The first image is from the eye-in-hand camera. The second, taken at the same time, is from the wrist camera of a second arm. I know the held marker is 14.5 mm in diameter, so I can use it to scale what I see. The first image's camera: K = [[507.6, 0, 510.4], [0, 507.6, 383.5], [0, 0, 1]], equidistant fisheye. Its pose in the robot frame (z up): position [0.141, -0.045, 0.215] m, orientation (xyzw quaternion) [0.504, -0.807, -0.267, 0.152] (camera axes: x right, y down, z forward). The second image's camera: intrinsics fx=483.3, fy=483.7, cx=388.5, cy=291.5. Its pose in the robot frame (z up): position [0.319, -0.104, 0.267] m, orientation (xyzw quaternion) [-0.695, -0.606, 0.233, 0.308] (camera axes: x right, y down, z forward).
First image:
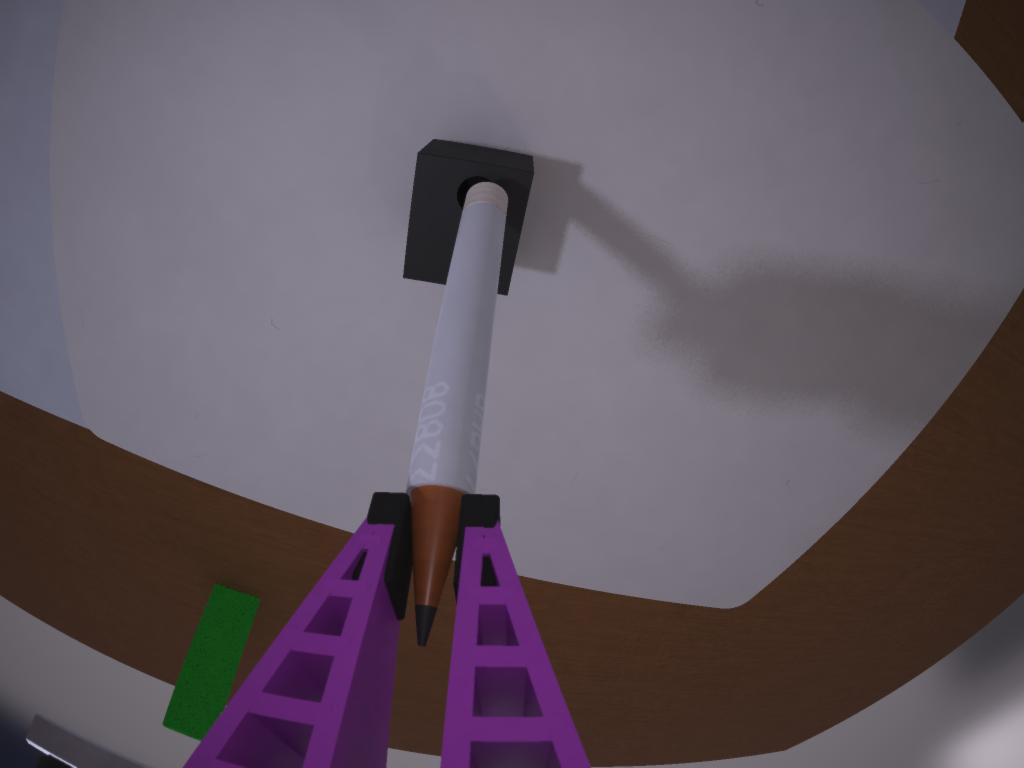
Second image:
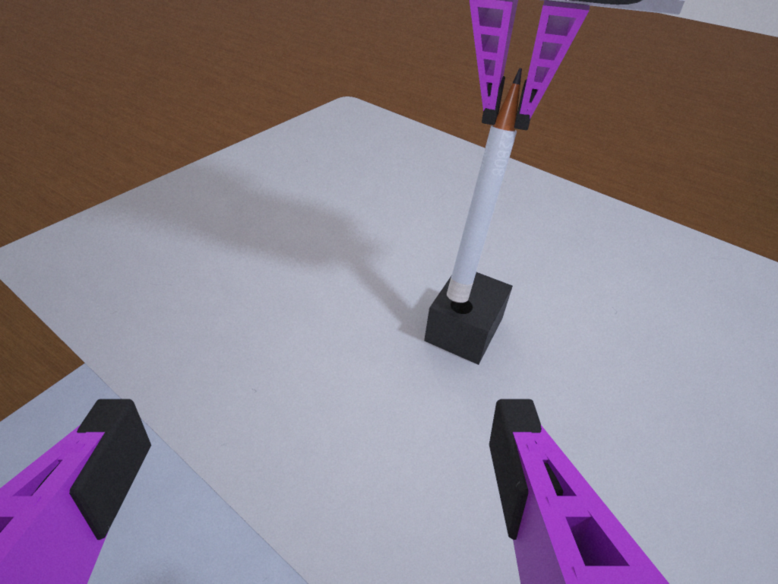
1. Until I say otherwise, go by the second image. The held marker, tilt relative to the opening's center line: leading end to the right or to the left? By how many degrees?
left, 3°
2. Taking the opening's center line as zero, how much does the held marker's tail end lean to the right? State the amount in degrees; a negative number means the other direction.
3
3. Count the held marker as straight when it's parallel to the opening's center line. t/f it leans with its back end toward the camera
false
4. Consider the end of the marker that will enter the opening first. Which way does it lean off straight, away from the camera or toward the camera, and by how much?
Toward the camera, 18°
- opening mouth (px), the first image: (477, 196)
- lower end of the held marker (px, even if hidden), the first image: (487, 198)
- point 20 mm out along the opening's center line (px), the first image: (472, 211)
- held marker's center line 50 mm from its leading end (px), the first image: (470, 296)
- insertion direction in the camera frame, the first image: [0.02, -0.58, 0.81]
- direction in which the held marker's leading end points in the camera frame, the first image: [0.06, -0.80, 0.59]
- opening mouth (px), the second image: (461, 305)
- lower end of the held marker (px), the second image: (457, 297)
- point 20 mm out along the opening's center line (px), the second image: (466, 284)
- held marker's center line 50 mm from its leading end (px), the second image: (476, 227)
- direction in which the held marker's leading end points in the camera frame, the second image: [-0.17, 0.87, 0.46]
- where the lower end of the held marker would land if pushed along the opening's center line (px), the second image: (455, 305)
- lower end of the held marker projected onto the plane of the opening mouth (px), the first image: (488, 192)
